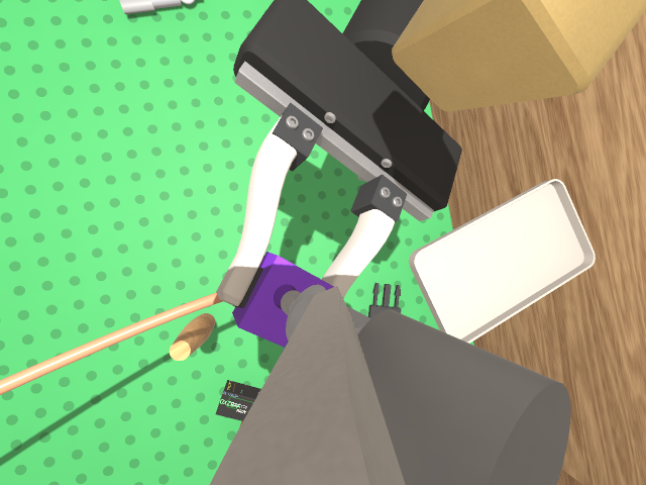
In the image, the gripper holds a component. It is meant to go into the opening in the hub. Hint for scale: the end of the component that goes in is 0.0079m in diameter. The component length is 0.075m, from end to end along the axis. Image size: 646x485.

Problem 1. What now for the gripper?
It's lined up and straight, so push it straight in.
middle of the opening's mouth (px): (285, 297)
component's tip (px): (292, 302)
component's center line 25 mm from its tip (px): (321, 326)
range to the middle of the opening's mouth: 10.6 cm
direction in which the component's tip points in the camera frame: [-0.38, -0.05, 0.92]
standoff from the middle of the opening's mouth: 7 mm
